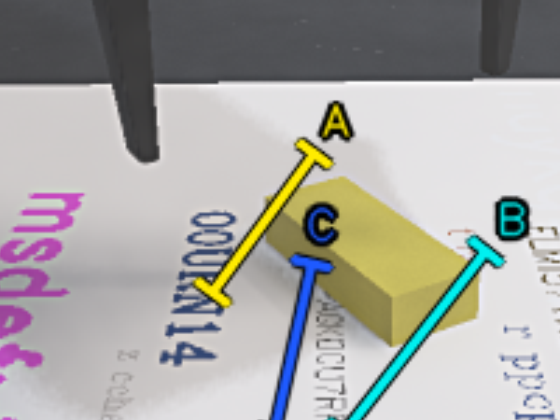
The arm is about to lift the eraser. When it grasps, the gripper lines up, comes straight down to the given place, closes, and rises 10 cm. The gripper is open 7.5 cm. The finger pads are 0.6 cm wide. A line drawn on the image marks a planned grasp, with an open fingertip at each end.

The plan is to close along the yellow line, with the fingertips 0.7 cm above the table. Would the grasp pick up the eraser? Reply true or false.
false
